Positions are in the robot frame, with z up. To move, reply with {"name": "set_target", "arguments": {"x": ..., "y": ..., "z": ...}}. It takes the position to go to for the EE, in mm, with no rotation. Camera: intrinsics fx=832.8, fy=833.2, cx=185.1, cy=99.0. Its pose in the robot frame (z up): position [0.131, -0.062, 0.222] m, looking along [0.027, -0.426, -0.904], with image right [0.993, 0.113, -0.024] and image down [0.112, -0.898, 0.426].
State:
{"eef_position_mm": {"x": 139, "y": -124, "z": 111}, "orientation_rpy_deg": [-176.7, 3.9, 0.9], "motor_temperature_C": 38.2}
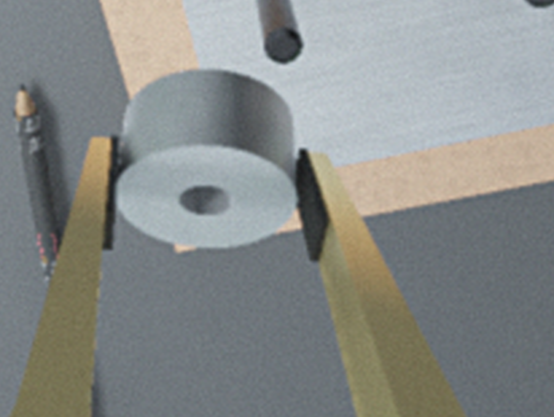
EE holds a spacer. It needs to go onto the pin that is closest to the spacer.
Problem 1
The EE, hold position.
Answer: {"name": "set_target", "arguments": {"x": 139, "y": -124, "z": 111}}

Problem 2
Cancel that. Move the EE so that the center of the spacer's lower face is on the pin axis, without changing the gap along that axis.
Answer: {"name": "set_target", "arguments": {"x": 153, "y": -120, "z": 111}}

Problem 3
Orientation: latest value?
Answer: [-176.7, 3.9, 0.9]
